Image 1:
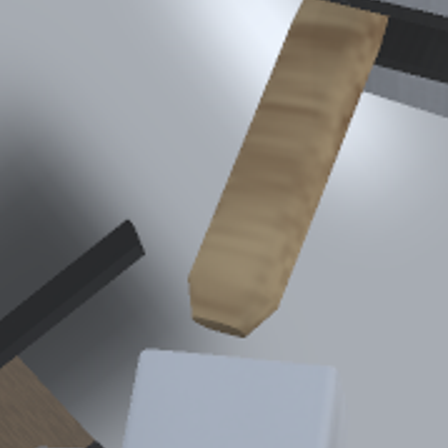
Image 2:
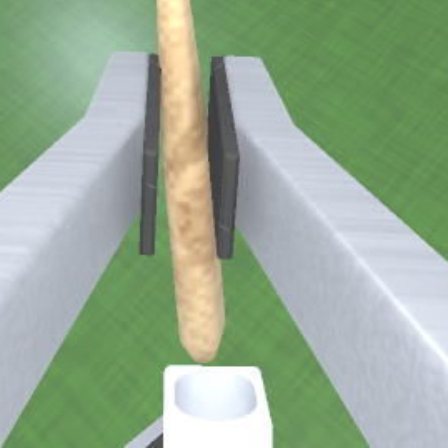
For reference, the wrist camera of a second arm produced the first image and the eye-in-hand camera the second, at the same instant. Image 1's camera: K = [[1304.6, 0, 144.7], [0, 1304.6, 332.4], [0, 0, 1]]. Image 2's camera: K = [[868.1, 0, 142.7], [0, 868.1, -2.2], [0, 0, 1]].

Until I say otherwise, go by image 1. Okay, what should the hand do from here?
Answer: Tilt the grasped handle's back end 12° left and 8° to the far side, pivoting on its leading end. Twist it 14° counterclockwise, as seen from its back end. Move the grasped handle 4.1 mm right. Then push it straight in.
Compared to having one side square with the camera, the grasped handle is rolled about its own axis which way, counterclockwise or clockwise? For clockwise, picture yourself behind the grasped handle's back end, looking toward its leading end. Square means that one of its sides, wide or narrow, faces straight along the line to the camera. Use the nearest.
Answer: clockwise
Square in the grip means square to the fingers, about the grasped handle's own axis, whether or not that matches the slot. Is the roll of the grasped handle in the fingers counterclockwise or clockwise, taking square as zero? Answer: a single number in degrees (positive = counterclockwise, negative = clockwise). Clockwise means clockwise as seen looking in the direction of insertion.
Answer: -14
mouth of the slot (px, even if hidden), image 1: (248, 383)
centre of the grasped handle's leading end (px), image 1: (218, 327)
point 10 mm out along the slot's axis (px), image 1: (262, 296)
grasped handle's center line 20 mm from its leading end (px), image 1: (285, 161)
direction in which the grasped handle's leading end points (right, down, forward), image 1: [-0.37, 0.91, -0.19]
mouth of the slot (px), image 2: (214, 393)
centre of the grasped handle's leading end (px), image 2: (204, 350)
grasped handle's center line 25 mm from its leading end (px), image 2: (192, 215)
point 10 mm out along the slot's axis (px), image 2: (214, 332)
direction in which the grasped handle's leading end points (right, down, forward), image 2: [0.10, 0.96, 0.26]
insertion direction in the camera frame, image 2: [0.01, 1.00, 0.03]
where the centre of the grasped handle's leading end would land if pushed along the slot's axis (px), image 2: (204, 382)
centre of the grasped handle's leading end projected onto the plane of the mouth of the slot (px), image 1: (210, 375)
